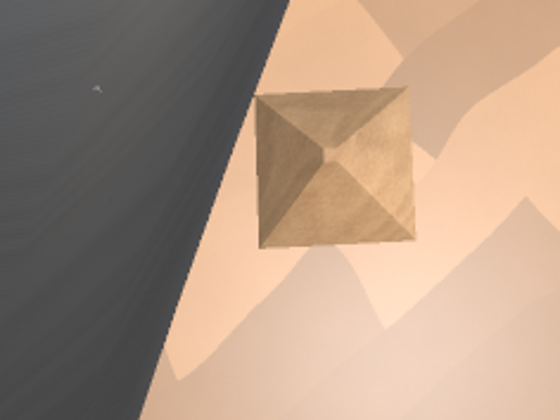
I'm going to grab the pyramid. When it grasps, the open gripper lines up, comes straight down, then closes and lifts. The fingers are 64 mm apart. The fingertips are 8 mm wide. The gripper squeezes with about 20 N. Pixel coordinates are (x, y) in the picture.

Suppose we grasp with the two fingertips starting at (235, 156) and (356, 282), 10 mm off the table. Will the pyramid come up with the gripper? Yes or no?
No
